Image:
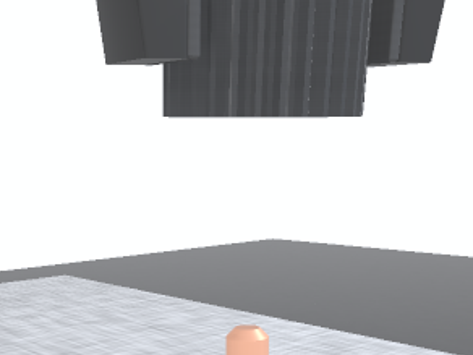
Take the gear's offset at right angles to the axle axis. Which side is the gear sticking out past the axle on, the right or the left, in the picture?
right
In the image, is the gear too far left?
No
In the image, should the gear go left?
Yes
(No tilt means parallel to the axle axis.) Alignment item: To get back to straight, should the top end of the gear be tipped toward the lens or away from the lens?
The top end should be tipped 3° away from the lens.
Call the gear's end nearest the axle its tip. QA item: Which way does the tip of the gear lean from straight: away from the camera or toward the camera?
The tip leans 3° away from the camera.
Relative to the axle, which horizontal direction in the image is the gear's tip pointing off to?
Left
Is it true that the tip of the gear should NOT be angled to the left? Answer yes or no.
yes
